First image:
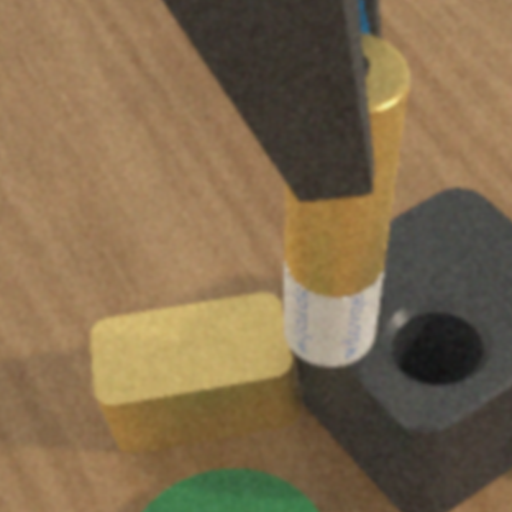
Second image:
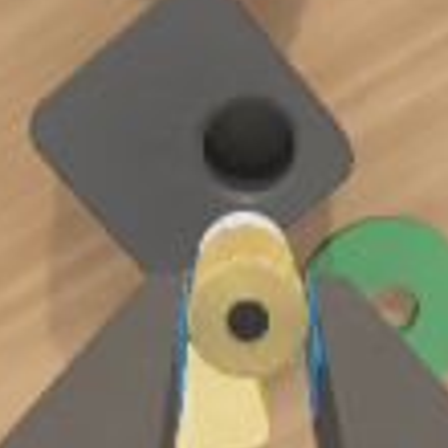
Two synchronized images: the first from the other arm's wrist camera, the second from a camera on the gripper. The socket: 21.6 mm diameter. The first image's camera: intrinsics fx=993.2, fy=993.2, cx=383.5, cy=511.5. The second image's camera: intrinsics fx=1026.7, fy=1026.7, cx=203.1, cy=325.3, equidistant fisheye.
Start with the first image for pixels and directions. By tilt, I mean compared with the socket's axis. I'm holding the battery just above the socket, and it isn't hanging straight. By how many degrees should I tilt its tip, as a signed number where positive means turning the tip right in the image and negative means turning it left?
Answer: 6°

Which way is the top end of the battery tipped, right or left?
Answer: It's tipped right.

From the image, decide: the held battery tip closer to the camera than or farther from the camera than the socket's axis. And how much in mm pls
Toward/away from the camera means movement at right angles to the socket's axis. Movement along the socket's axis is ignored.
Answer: Farther, 3 mm

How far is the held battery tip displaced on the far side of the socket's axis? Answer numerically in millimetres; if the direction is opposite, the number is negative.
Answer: 3

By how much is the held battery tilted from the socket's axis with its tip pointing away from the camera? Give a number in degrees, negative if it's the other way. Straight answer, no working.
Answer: 1

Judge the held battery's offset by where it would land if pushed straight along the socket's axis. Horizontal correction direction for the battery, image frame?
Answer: right

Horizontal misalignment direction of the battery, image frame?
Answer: left
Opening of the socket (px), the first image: [437, 342]
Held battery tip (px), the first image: [329, 330]
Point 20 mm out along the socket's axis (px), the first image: [440, 282]
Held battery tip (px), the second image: [244, 256]
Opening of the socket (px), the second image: [249, 149]
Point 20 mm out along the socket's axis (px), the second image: [249, 164]
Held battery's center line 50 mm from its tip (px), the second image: [246, 296]
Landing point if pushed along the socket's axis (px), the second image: [244, 254]
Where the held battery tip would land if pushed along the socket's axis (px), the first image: [329, 336]

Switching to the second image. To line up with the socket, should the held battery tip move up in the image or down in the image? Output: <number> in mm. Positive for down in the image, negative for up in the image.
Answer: -25
